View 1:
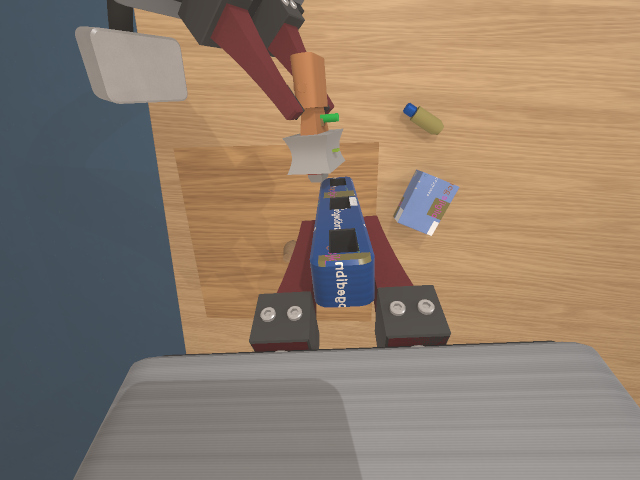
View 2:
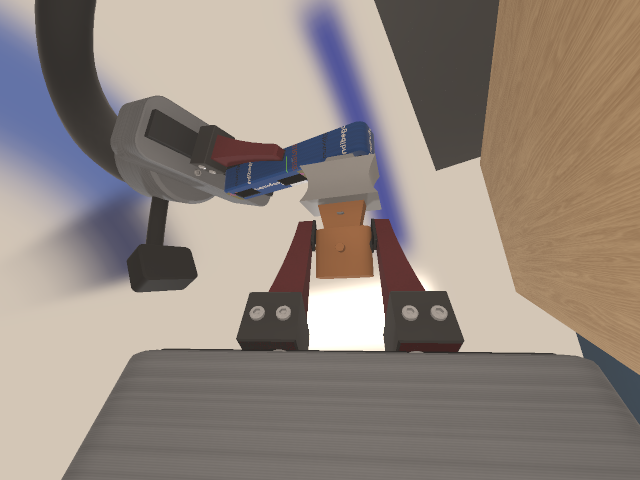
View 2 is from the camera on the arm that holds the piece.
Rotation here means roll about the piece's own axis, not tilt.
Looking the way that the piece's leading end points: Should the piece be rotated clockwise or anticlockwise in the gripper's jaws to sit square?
clockwise
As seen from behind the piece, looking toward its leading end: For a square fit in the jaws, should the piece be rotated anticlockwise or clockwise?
clockwise
